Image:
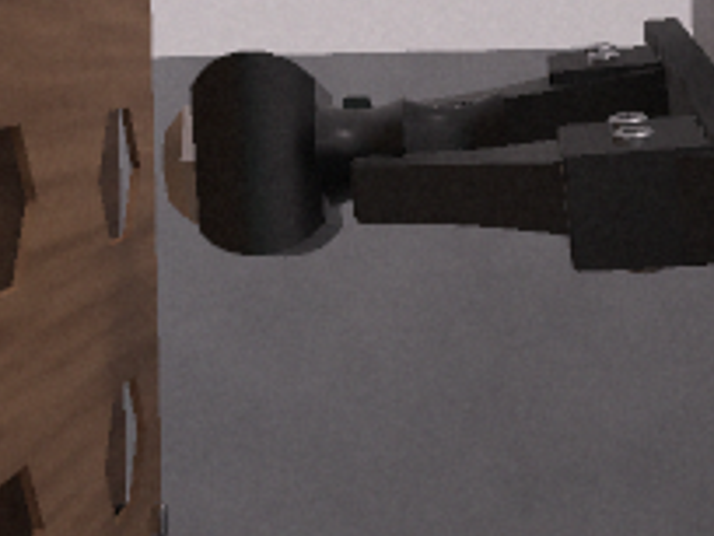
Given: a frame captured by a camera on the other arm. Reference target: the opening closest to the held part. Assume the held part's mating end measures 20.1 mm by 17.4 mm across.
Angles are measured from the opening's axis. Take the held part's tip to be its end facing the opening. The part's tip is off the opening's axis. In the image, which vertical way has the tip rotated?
Down

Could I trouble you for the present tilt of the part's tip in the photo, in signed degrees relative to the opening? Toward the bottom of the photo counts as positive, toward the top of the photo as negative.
+4°

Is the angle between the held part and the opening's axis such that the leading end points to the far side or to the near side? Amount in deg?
2° to the near side
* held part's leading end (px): [170, 167]
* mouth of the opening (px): [120, 174]
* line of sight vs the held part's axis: 78°
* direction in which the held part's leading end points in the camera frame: [-0.97, 0.09, 0.21]
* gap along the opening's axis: 8.4 mm
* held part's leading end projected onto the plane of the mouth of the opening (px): [117, 167]
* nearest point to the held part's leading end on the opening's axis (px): [173, 174]
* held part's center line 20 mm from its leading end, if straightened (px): [301, 167]
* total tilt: 5°
